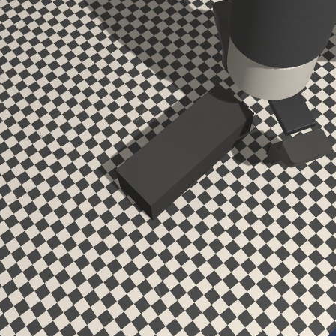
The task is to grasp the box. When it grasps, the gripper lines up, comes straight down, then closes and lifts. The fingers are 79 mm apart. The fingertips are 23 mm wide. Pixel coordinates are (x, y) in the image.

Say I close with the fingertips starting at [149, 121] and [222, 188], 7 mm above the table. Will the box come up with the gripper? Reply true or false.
true
